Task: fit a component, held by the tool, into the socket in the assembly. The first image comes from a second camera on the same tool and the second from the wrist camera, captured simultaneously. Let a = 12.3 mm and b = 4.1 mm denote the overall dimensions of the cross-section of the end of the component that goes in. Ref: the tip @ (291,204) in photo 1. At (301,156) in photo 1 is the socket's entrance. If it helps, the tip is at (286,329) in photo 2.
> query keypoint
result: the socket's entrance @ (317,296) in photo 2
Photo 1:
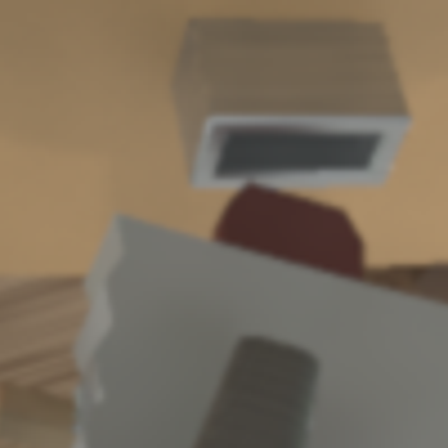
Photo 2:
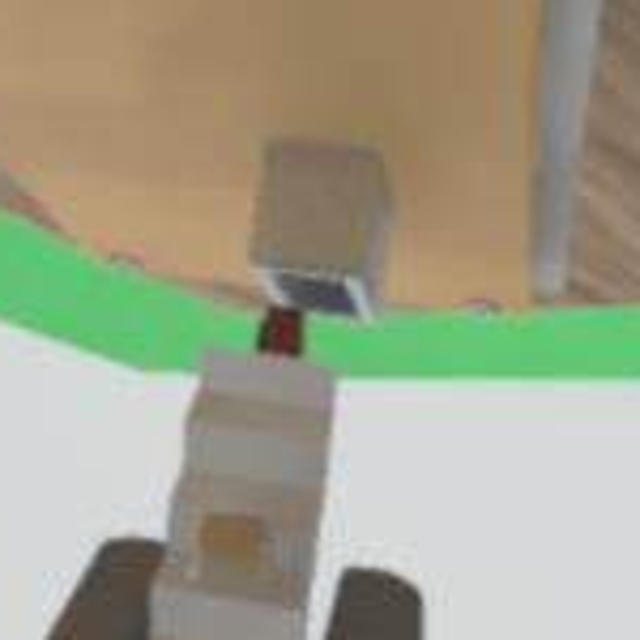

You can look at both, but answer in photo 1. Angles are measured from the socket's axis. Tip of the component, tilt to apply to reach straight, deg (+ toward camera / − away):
7°
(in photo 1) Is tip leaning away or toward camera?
away
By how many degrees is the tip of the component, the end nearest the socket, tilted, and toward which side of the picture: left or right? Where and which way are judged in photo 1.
15° to the right
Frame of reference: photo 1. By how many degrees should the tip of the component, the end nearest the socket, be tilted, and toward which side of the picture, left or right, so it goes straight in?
15° to the left
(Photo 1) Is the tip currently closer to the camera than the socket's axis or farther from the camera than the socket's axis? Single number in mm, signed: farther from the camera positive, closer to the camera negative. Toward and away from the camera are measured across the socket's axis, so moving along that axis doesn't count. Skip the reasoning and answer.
1.6
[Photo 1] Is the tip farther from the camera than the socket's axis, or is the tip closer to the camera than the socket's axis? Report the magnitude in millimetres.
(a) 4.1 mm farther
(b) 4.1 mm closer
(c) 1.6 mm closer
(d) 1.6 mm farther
d
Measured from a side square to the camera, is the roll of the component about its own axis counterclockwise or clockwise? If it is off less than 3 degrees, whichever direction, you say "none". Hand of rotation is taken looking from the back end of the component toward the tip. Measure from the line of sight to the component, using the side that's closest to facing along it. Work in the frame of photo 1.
clockwise
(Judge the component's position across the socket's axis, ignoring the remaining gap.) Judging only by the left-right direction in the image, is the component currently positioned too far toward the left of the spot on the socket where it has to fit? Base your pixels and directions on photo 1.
Yes
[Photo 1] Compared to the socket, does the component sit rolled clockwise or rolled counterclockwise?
clockwise
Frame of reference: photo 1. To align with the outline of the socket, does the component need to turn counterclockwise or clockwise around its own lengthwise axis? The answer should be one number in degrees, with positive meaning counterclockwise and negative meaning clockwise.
7
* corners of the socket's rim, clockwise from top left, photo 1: (229,136), (385,134), (368,174), (217,176)
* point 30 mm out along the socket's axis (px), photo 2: (276,633)
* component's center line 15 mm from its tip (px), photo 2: (259,486)
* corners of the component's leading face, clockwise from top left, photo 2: (270,303), (304,309), (301,354), (269,349)
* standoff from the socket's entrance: 3.6 mm
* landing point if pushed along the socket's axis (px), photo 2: (291,290)
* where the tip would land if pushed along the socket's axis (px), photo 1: (283,171)
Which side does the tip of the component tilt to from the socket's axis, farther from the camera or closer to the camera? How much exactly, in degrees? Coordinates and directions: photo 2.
16 degrees farther
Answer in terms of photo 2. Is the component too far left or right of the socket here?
left
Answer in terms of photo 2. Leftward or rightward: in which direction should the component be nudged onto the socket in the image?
Rightward
